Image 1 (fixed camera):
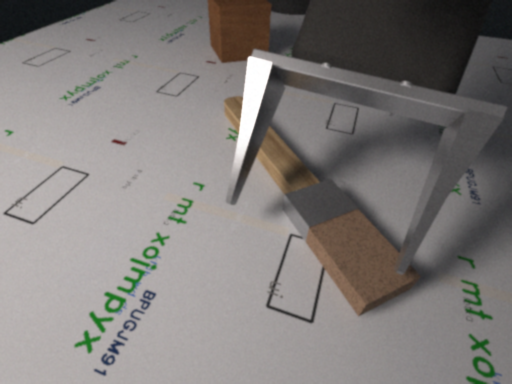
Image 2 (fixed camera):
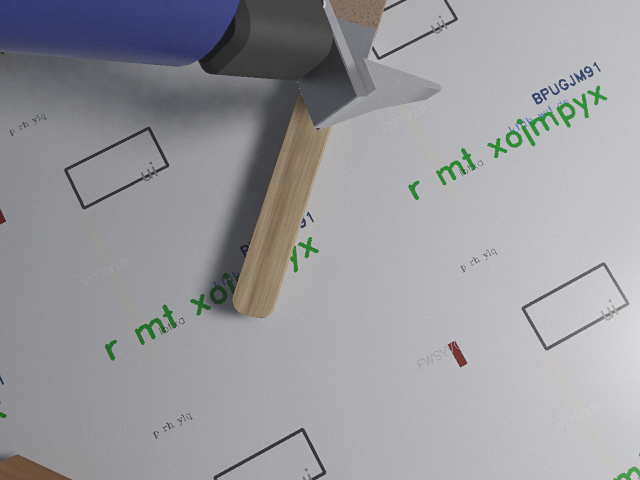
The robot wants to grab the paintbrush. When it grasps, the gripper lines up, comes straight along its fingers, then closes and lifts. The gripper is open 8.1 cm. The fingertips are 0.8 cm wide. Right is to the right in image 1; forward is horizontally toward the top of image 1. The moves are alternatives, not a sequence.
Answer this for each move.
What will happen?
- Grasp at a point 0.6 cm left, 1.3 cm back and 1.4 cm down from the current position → A finger hits the paintbrush on the way in.
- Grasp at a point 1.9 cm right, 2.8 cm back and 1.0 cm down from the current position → It slips out of the fingers as they lift.
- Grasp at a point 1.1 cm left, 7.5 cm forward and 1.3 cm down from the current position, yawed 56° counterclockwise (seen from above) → It's held firmly, and lifts cleanly.
